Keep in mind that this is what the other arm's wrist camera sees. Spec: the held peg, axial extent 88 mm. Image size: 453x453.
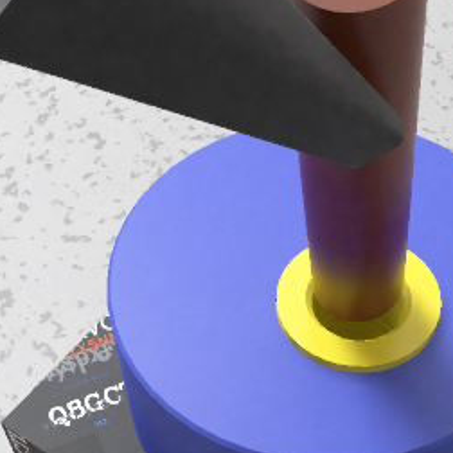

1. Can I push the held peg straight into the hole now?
Not yet. Swing the held peg's top 3 degrees right and 14 degrees away from the camera, pivoting on its leading end. Shift the held peg 1 mm right and 2 mm towards the camera. Then slide it straight in.
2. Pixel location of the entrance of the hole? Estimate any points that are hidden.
(358, 298)
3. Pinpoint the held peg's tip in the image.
(358, 279)
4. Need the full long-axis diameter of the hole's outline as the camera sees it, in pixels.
93 px
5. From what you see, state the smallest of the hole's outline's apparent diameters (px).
74 px
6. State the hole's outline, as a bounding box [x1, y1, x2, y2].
[311, 262, 405, 336]
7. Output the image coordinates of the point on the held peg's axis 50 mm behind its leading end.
(356, 134)
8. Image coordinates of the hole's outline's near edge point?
(354, 336)
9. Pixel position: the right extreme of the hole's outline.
(405, 303)
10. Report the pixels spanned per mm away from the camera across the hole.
3.9
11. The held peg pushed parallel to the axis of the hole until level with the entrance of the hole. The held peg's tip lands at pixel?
(356, 291)
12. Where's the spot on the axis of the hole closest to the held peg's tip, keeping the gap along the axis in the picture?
(359, 286)
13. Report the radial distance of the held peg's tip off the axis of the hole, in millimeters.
2 mm
